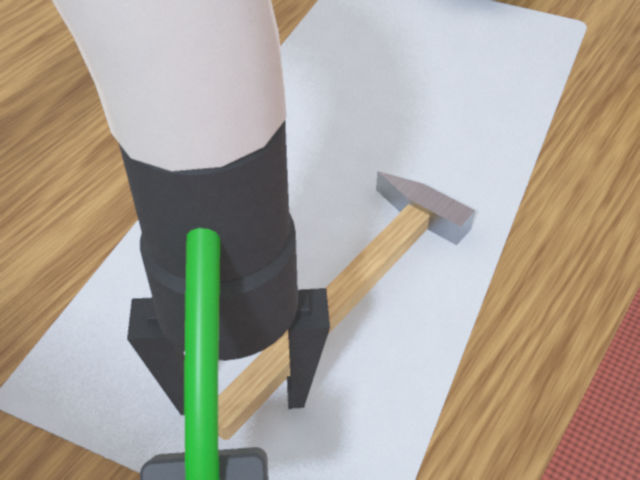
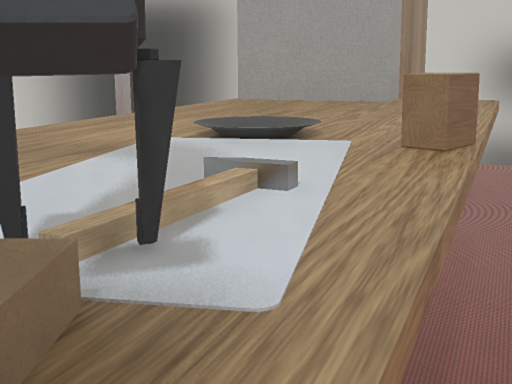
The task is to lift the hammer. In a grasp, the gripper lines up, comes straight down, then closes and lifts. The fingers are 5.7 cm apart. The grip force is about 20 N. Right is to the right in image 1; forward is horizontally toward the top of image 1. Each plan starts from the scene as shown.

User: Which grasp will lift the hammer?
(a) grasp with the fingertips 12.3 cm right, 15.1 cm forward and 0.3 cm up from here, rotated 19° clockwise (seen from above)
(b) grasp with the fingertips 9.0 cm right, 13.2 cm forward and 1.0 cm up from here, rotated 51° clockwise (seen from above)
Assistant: (b)

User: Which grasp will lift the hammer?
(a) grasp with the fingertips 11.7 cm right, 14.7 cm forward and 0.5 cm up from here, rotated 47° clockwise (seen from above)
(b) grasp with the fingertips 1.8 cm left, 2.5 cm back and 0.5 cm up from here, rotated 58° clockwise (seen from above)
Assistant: (a)

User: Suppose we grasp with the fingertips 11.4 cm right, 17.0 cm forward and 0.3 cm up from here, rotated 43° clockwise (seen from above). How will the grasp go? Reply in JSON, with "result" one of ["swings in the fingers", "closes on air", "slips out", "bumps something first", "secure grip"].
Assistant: {"result": "bumps something first"}

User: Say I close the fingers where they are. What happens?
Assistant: It swings in the fingers, since they grip too far from its center of mass.

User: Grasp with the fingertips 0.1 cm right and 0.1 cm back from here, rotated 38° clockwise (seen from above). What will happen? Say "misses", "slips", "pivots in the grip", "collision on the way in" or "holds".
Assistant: pivots in the grip

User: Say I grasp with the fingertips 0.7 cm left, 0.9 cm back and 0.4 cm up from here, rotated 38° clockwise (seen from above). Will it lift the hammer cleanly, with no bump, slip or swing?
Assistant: No.
